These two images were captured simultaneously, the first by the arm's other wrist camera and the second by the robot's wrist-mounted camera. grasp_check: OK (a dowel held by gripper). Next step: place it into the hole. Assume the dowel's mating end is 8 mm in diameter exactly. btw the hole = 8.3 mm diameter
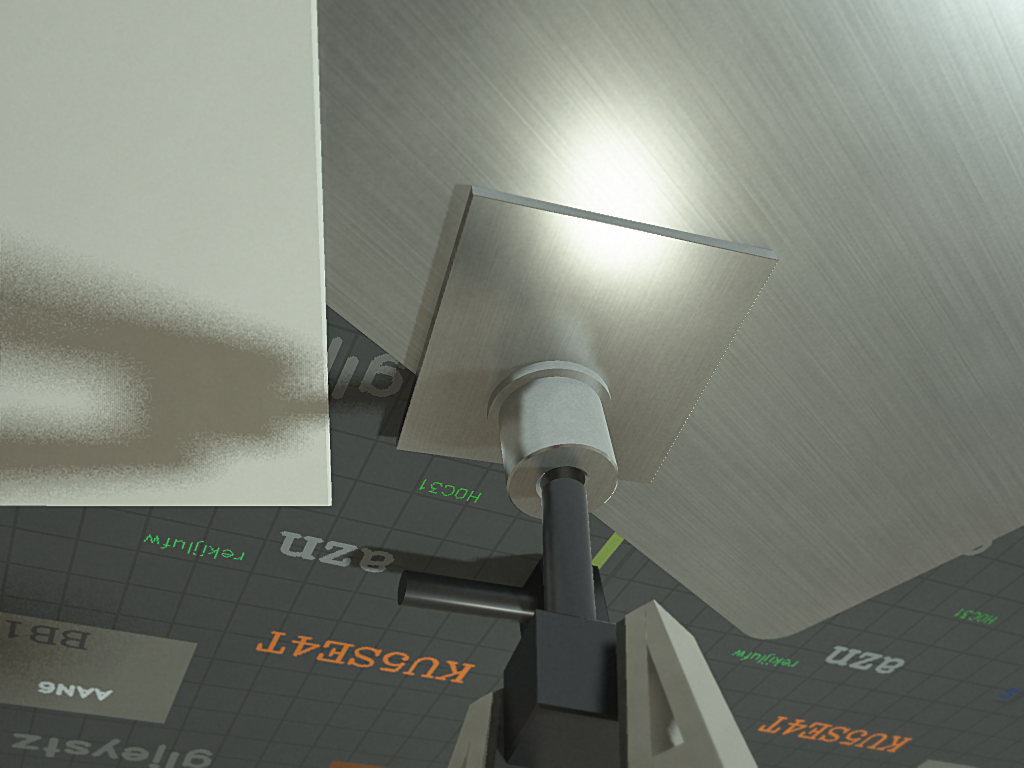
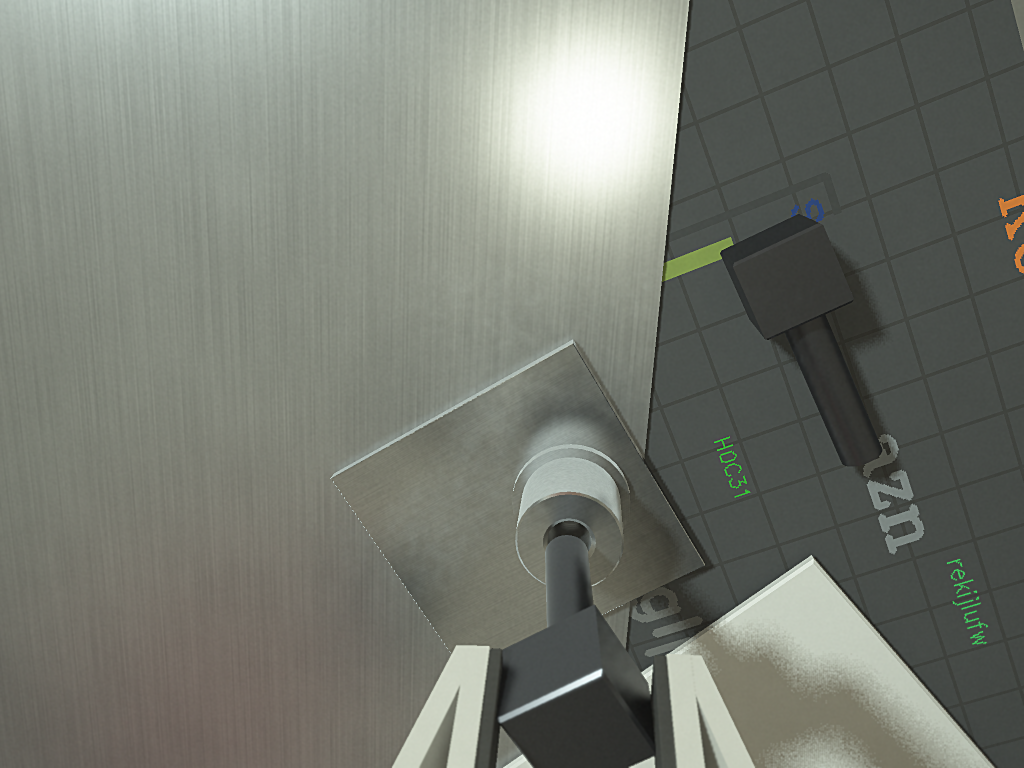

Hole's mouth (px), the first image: x=563, y=485
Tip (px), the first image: x=563, y=493
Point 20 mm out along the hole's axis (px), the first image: x=579, y=576
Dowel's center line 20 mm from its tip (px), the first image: x=568, y=585
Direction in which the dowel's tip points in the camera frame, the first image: [0.01, -0.65, 0.76]
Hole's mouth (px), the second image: x=569, y=542
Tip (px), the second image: x=566, y=553
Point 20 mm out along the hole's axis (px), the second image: x=566, y=596
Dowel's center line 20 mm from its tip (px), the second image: x=570, y=619
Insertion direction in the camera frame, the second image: [0.08, -0.29, 0.95]
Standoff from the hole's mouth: 2.8 mm
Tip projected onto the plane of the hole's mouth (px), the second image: x=566, y=546
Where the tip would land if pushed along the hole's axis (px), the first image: x=561, y=481

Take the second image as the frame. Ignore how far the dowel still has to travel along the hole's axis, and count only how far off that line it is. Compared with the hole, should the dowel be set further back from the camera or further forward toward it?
Further forward

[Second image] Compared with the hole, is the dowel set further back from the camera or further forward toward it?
Further back

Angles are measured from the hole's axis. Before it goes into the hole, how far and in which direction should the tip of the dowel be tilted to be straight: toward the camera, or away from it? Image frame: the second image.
5° away from the camera

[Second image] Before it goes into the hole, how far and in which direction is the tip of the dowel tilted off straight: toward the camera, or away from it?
5° toward the camera
